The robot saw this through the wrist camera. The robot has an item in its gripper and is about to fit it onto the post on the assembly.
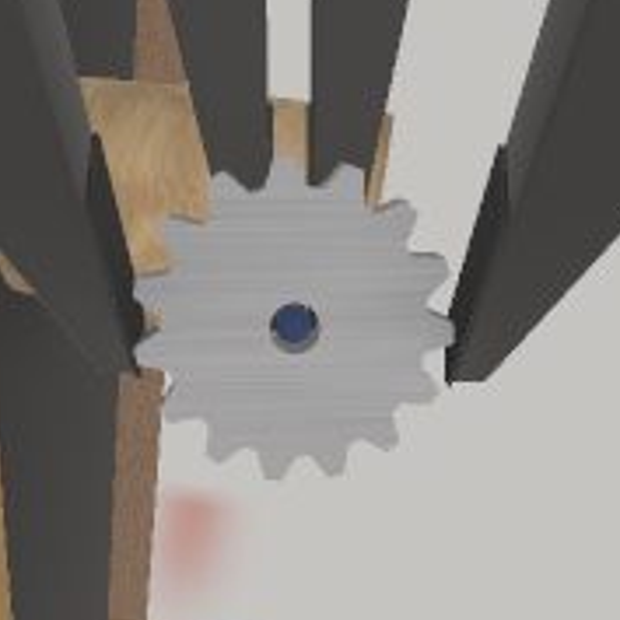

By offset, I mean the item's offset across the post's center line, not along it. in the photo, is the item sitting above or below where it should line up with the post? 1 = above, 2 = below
1
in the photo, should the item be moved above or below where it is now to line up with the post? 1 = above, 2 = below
2
